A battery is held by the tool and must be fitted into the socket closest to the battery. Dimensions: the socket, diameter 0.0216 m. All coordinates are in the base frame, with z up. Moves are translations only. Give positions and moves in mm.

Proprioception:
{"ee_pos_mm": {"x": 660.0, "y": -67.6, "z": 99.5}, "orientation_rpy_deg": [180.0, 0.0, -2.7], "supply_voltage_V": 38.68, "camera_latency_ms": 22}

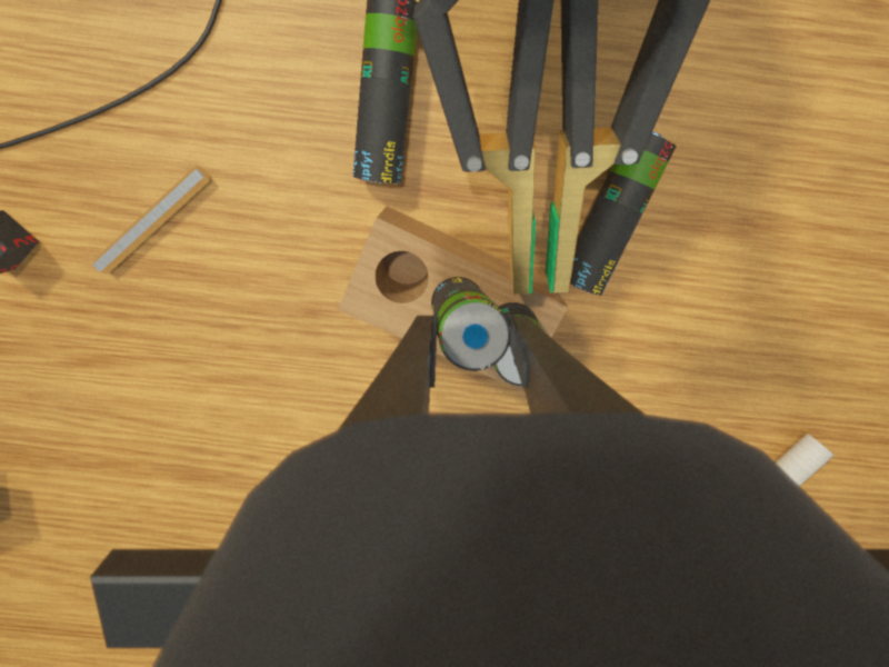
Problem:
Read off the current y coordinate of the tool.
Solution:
-67.6 mm
